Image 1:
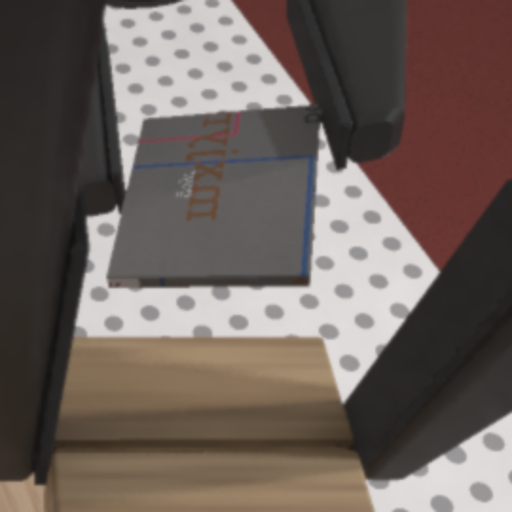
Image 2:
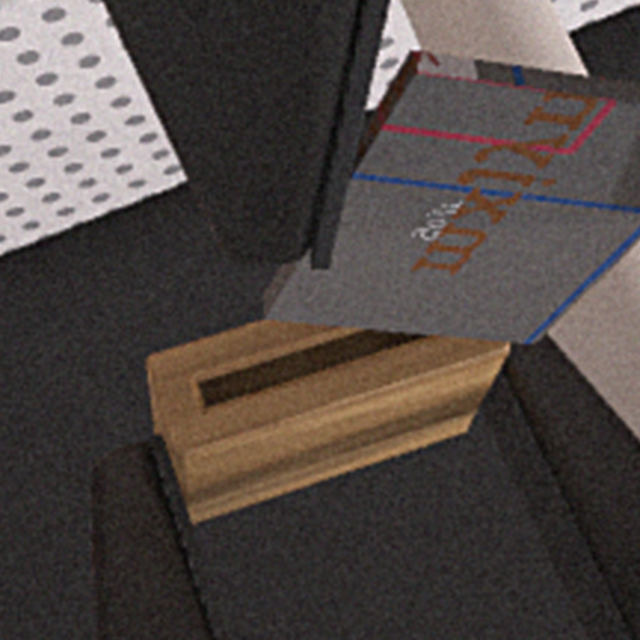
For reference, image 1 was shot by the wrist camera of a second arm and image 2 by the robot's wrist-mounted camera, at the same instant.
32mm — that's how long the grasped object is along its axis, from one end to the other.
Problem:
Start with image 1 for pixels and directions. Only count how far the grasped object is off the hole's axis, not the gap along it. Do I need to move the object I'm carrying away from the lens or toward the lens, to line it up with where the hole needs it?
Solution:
I need to move it away from the lens.

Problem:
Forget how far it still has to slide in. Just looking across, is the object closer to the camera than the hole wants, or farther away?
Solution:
closer

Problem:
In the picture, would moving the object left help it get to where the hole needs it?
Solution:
Yes

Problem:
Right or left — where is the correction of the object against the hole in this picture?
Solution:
Left

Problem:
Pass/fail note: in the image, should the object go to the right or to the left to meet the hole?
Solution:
To the left

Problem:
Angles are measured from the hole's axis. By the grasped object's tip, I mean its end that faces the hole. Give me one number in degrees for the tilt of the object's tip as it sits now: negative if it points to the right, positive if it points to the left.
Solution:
+14.6°
